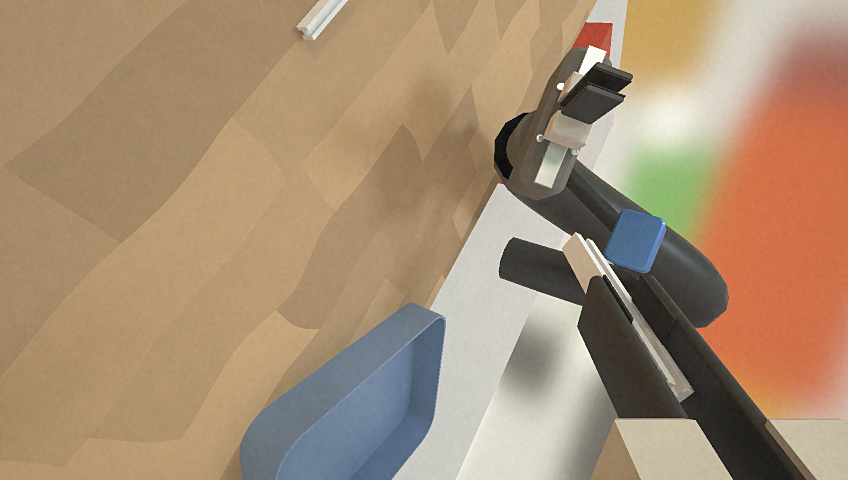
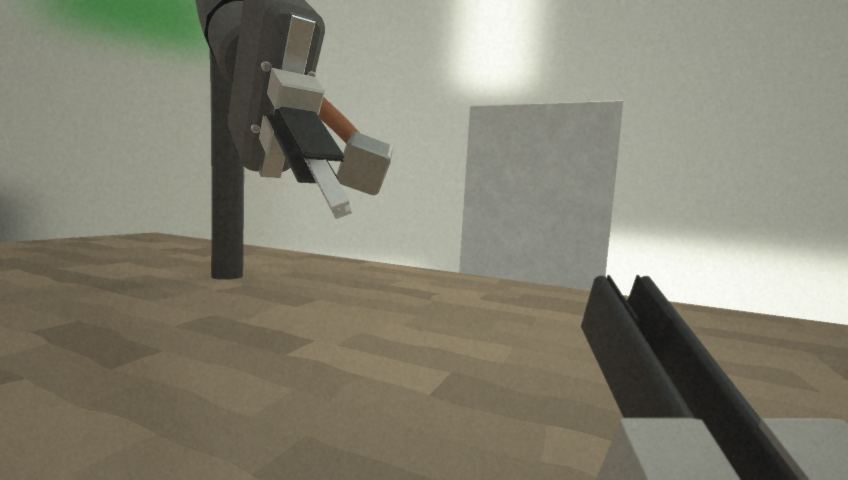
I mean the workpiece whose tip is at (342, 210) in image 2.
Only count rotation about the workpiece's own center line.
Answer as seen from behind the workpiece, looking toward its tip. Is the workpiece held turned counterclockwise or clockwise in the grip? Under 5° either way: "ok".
clockwise
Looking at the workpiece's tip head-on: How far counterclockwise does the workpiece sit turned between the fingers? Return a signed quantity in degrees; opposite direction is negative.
+27
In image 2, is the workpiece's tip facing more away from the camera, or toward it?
toward
